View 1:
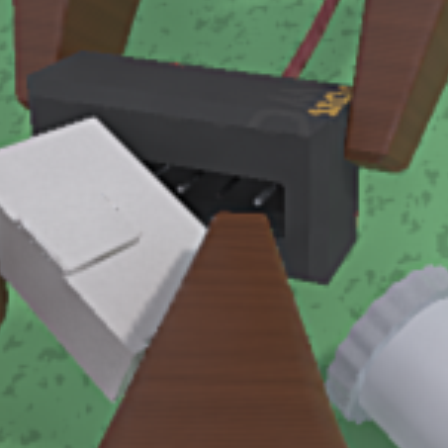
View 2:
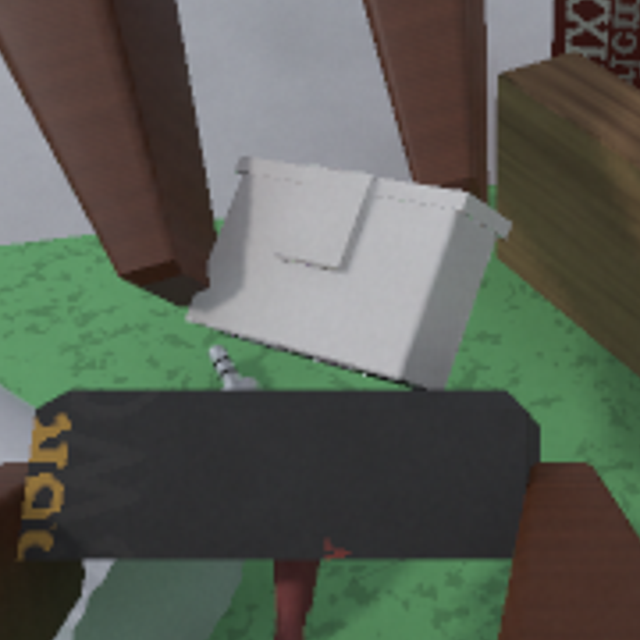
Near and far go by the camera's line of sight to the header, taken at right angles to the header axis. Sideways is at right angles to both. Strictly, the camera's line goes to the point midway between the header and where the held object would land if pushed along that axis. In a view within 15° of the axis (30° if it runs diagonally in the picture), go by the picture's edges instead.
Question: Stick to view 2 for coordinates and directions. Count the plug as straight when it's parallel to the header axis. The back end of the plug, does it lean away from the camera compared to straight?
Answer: No
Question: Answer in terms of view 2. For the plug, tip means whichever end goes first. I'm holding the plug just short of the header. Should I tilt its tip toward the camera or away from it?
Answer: Toward the camera.
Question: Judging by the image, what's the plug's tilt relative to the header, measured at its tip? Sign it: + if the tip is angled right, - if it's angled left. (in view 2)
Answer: -16°
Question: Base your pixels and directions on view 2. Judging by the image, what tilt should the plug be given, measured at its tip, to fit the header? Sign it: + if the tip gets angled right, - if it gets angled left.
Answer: 16°
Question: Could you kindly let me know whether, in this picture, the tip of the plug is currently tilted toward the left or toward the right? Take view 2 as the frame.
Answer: The tip is tilted toward the left.
